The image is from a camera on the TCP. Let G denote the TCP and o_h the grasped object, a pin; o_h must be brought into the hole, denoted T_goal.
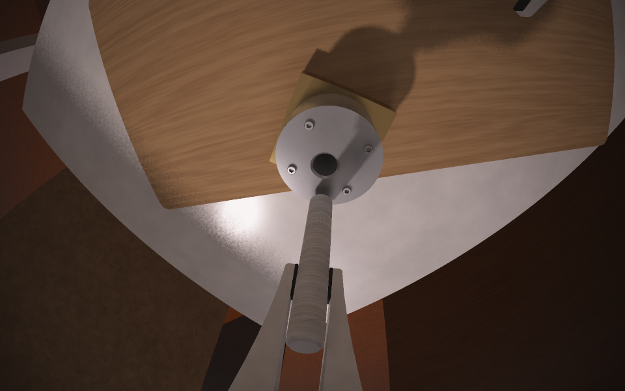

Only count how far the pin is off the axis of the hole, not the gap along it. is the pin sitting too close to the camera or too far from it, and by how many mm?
too far from the camera, 21.6 mm
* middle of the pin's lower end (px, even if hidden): (321, 202)
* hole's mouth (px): (325, 165)
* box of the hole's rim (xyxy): [312, 154, 337, 176]
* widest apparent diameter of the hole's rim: 25 px
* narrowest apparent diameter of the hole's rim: 22 px
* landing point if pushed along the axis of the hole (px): (321, 198)
